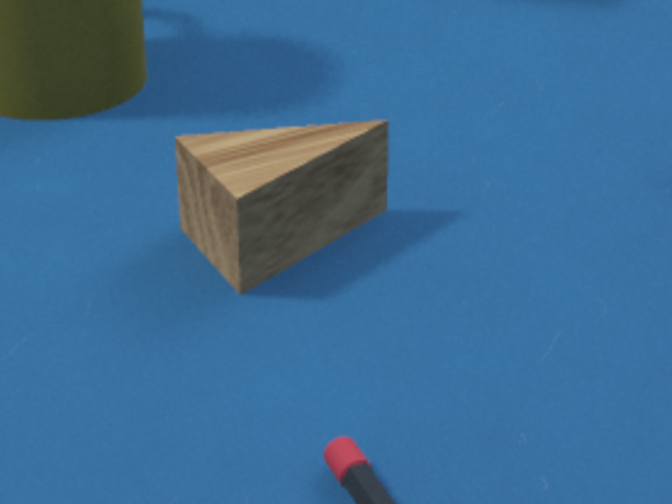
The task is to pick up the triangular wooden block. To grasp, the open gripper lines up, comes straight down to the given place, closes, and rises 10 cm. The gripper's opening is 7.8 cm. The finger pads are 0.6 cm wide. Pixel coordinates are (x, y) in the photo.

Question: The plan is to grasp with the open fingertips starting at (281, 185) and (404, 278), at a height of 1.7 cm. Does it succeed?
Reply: No
